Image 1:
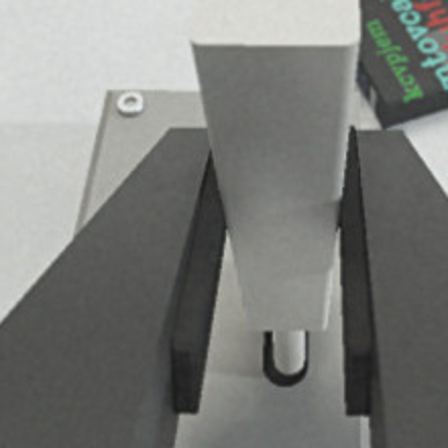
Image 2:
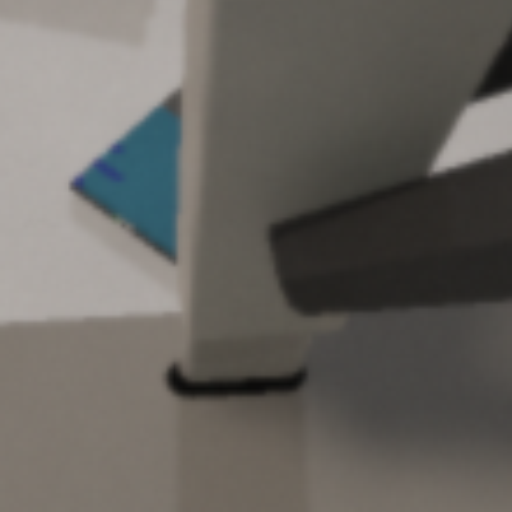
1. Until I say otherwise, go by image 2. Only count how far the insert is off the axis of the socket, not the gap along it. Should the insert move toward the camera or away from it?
toward
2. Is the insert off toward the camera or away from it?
away
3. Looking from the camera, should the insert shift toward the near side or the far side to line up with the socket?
Near side
